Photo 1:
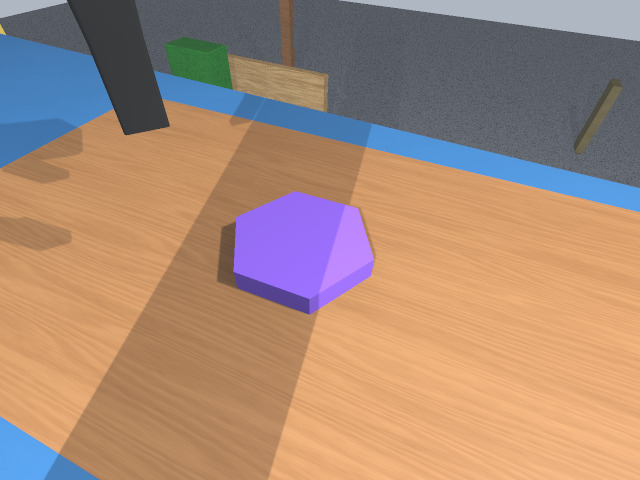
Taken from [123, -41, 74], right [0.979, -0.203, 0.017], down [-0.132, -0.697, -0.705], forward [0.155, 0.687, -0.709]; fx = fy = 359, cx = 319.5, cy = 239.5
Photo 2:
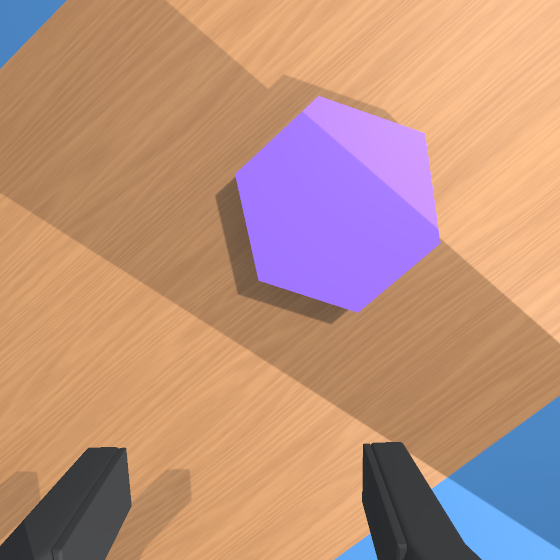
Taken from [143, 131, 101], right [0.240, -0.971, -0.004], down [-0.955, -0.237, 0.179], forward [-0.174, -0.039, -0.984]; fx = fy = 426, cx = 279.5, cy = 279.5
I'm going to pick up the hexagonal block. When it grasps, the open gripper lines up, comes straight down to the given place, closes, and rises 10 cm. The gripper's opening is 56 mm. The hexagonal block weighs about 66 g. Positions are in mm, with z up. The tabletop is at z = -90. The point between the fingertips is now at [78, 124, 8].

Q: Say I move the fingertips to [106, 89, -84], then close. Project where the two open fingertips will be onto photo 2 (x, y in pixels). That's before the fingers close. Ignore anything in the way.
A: [291, 309] and [417, 306]

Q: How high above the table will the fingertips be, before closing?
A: 6 mm

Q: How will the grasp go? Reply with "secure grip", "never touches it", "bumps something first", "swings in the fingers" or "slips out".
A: slips out
